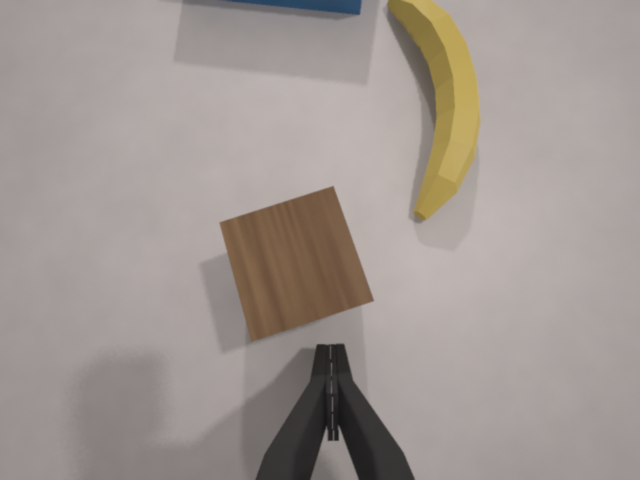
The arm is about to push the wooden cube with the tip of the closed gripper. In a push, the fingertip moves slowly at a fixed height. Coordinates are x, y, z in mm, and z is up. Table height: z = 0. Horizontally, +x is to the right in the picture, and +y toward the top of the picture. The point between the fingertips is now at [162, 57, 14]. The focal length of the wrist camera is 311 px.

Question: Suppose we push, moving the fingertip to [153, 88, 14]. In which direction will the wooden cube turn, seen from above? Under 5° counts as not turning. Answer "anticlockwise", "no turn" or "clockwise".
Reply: no turn

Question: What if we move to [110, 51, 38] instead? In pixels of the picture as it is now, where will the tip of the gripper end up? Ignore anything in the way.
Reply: [215, 387]

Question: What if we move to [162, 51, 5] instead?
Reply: [331, 372]

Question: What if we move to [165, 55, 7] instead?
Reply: [335, 365]
